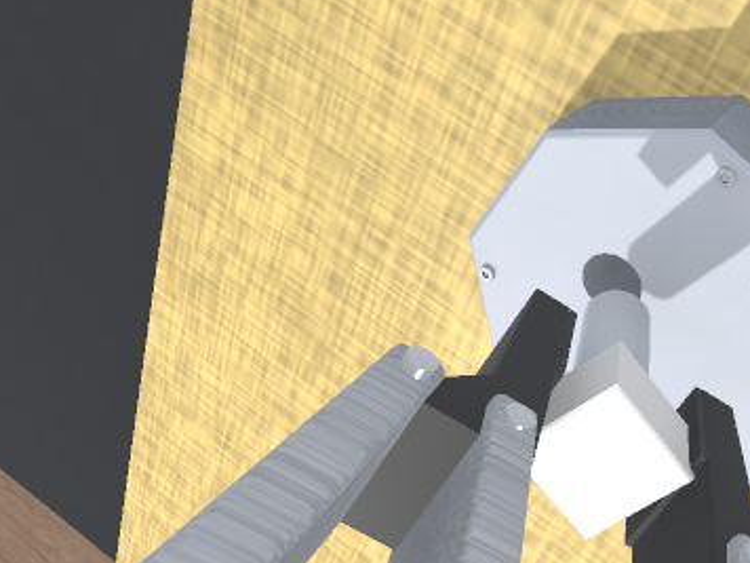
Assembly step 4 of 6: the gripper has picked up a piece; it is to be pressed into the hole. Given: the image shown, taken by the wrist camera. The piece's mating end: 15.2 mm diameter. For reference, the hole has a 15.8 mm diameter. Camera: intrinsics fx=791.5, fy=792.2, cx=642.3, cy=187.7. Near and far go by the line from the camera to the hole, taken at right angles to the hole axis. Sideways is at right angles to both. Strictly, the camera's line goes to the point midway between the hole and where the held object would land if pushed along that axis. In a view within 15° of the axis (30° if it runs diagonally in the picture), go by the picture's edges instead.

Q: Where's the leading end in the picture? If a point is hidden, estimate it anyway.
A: (616, 316)

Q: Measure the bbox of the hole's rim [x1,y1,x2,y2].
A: [582, 253, 641, 311]

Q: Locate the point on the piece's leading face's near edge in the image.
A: (630, 298)

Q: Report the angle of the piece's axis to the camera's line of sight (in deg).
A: 27.8

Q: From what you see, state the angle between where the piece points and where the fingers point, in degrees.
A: 0.0

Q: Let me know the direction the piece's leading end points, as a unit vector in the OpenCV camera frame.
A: [0.02, -0.32, 0.95]

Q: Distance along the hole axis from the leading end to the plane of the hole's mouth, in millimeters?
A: 10.5 mm

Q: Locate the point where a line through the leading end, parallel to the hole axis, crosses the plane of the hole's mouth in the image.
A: (634, 294)

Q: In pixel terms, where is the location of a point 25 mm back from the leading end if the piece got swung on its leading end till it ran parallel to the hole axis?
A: (566, 379)

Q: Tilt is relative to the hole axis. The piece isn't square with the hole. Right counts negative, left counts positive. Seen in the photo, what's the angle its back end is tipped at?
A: -14.3°

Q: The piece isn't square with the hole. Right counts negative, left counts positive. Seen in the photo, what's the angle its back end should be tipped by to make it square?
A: 14.3°

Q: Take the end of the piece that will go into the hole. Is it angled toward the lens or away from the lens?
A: Away from the lens

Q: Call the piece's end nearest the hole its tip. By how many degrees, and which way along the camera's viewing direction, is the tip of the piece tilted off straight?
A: 16.1° away from the camera
